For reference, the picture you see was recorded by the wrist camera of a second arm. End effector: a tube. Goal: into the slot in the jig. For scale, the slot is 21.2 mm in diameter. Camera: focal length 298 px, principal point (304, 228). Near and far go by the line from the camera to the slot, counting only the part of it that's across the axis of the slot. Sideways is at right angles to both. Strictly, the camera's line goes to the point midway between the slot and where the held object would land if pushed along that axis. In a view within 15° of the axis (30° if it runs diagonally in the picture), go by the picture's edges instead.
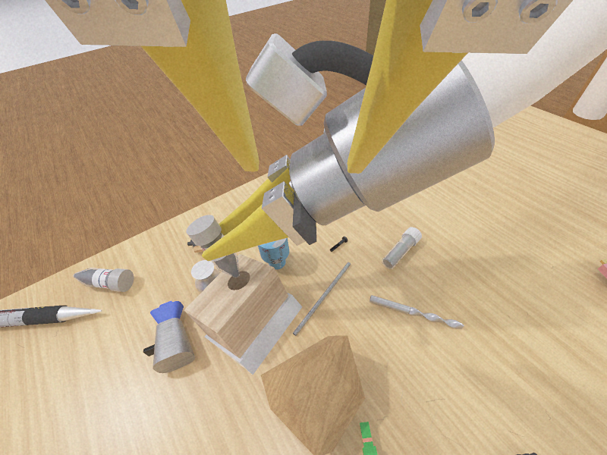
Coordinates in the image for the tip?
(237, 275)
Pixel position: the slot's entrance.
(238, 280)
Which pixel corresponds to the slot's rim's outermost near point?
(243, 287)
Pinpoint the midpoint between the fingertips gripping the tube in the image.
(208, 245)
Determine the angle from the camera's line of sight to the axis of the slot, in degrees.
48
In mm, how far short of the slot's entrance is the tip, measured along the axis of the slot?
1.3 mm
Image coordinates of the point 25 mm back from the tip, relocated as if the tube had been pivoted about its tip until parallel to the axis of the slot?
(224, 256)
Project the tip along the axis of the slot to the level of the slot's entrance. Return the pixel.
(237, 276)
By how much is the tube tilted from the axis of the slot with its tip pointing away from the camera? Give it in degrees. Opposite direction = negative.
-4
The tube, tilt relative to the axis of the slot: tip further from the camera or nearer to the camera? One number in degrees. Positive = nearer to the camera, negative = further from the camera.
4
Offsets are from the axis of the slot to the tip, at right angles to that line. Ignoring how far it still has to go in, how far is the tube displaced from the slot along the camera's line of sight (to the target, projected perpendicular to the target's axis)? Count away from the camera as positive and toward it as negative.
+5.1 mm
